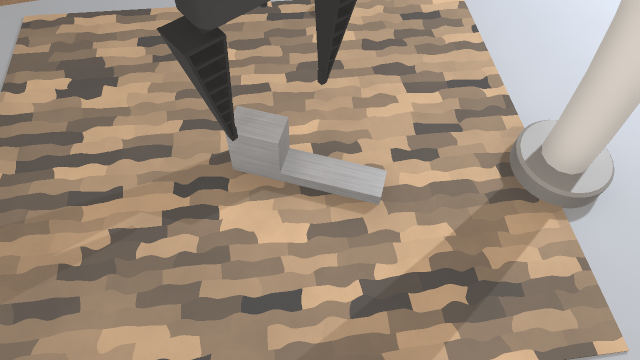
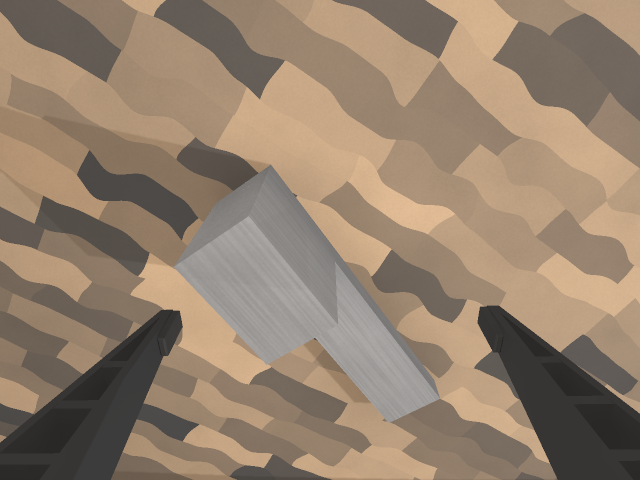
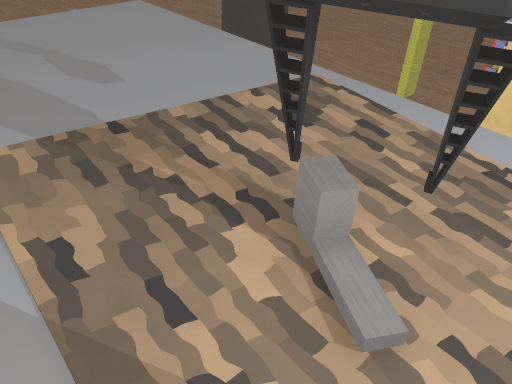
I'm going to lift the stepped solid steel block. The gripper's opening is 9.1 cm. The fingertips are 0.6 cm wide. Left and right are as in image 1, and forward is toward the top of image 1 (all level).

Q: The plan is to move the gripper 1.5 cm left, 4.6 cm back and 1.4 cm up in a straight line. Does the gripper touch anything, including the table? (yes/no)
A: no
